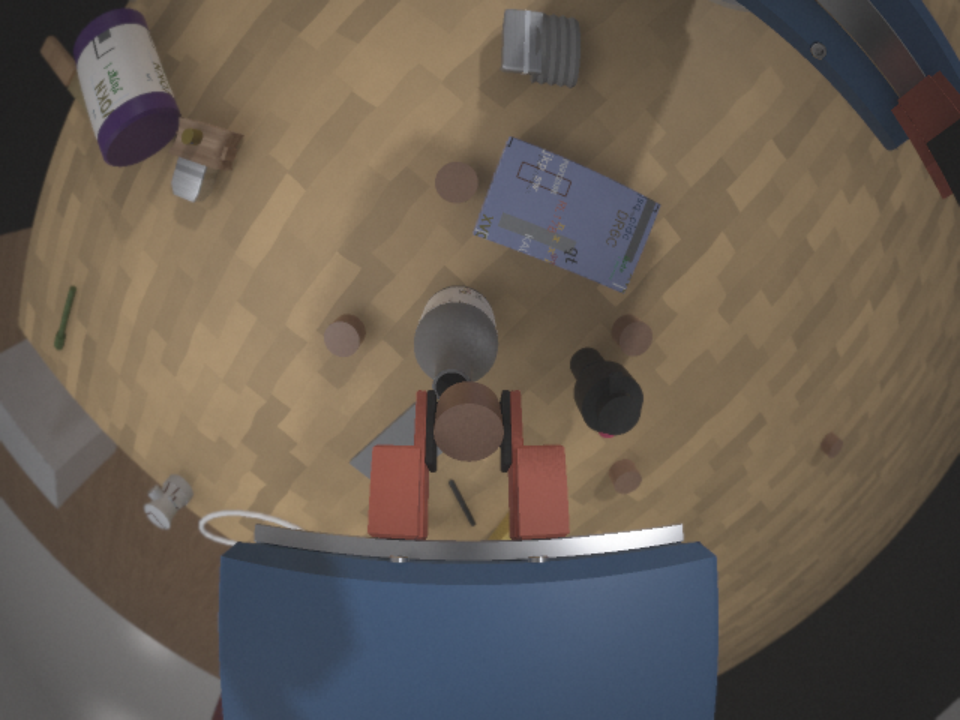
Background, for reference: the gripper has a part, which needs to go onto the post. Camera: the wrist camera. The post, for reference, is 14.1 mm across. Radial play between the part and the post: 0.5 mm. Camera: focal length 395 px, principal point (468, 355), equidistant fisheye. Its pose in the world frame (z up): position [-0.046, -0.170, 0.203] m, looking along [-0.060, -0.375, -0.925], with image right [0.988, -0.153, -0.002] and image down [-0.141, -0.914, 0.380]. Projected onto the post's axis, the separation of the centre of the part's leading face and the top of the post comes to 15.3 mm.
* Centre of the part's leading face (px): (468, 409)
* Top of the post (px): (452, 387)
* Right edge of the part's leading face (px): (499, 410)
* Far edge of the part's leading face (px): (467, 435)
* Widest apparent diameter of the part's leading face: 63 px
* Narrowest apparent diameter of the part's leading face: 54 px
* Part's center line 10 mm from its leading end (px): (468, 426)
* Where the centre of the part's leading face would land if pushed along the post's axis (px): (468, 387)
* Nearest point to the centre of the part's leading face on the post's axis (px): (450, 409)
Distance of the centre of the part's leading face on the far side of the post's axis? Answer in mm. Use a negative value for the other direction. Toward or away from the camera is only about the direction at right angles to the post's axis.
-0.3
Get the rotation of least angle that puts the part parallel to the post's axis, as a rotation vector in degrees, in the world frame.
[0, 0, 0]
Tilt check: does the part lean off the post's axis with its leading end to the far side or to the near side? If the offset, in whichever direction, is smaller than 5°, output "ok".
ok
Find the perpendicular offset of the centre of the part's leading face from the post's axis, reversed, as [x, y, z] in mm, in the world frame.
[-5.7, 0.9, 0.0]
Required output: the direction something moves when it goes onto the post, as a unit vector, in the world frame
[0.00, 0.00, -1.00]
